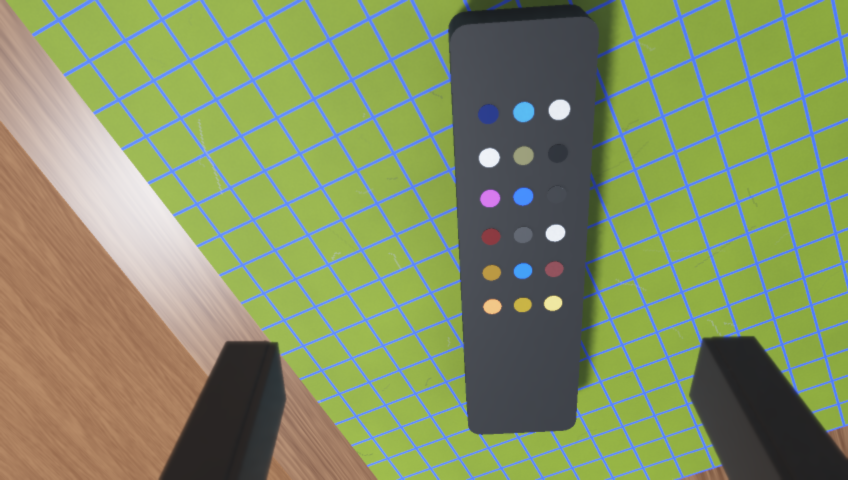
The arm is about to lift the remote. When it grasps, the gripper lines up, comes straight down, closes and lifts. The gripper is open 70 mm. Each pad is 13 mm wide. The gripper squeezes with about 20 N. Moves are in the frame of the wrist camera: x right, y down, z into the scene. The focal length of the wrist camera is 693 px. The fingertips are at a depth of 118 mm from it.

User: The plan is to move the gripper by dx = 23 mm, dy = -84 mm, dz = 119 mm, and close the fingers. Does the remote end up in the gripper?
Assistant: Yes

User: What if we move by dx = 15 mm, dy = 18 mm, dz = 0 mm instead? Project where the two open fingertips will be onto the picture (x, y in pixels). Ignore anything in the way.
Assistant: (370, 476) and (782, 472)

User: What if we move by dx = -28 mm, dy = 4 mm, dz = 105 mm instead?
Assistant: (262, 321) and (479, 319)
